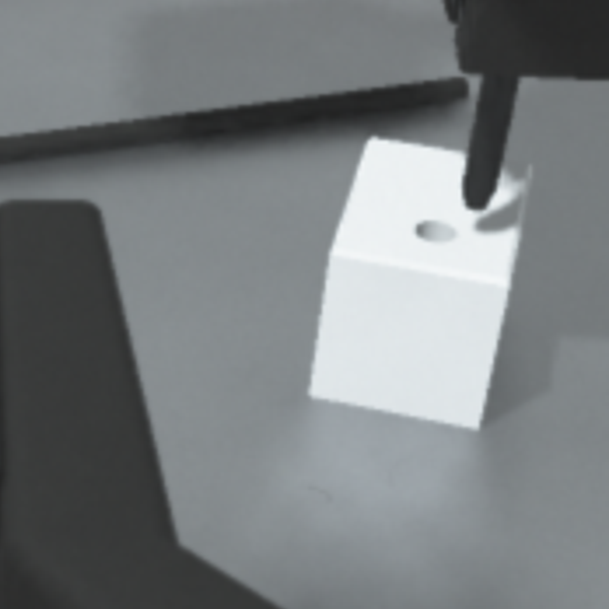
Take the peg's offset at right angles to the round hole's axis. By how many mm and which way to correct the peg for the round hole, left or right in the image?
4 mm left
